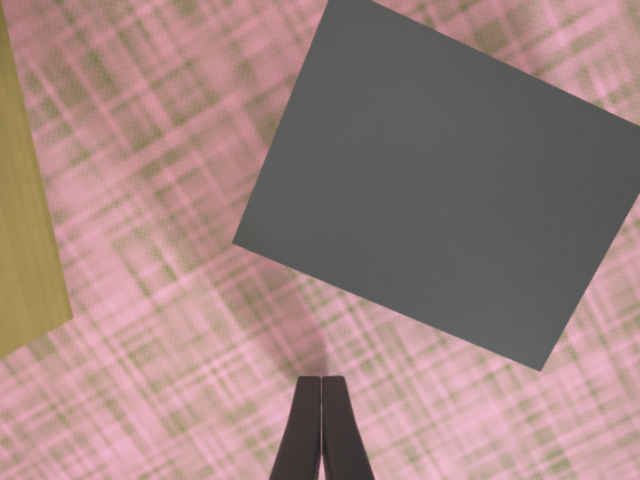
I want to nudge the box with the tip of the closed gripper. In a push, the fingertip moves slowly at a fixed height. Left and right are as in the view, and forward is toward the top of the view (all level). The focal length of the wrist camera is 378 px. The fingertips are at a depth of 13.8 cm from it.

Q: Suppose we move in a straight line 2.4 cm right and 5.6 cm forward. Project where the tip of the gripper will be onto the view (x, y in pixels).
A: [391, 242]

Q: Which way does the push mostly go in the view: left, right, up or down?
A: up

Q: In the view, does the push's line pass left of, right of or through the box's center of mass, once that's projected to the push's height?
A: Through it

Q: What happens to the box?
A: It slides along with almost no turn.
